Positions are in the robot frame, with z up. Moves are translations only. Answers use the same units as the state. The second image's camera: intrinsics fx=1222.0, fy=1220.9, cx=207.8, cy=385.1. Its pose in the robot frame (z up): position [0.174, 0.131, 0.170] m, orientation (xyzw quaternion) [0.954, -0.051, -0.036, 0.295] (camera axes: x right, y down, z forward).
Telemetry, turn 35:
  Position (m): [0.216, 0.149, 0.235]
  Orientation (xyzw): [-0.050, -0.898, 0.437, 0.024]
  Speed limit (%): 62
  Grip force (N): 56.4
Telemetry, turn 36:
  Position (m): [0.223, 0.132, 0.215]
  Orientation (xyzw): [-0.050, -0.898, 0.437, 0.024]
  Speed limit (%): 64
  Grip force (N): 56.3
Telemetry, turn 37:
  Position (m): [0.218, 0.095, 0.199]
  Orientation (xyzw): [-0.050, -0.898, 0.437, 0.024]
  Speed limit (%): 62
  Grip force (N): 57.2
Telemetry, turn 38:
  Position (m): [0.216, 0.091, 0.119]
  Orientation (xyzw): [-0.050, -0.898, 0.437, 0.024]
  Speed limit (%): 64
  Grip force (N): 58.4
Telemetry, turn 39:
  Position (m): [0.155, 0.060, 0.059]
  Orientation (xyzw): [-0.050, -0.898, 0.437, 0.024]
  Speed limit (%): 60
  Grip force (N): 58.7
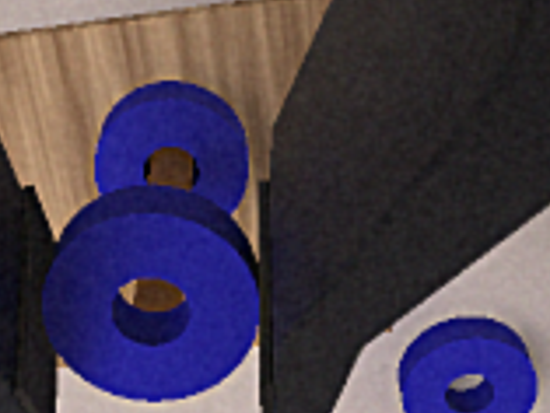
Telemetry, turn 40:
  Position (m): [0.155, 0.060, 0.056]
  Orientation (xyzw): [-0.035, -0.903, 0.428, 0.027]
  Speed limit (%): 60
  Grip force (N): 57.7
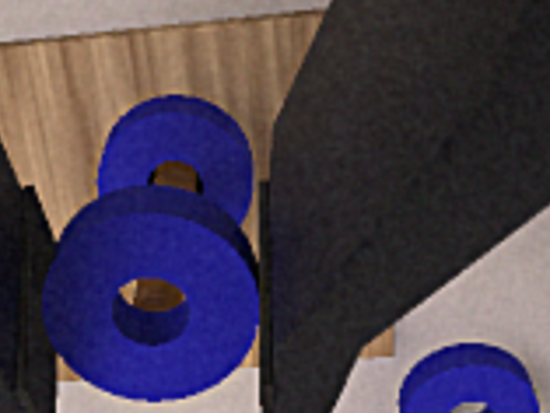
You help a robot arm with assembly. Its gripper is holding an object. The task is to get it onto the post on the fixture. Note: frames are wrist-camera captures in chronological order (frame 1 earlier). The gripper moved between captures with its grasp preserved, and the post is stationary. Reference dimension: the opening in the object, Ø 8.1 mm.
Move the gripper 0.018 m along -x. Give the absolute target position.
[0.137, 0.060, 0.056]
